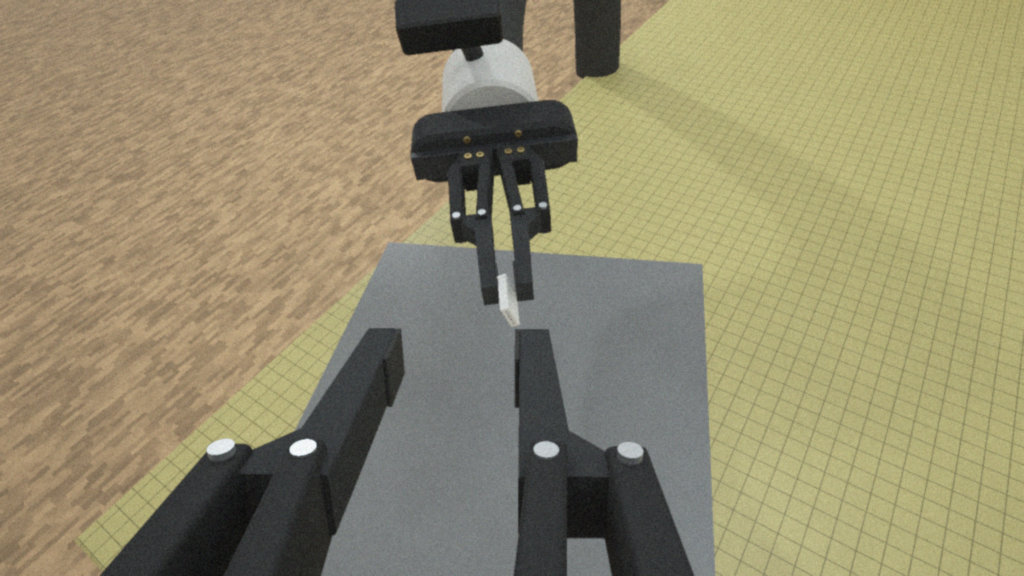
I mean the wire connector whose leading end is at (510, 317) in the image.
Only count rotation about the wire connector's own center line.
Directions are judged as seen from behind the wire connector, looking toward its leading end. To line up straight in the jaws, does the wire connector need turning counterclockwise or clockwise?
Counterclockwise
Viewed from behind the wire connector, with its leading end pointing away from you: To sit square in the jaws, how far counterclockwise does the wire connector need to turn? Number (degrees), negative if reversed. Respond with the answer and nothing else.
+17.4
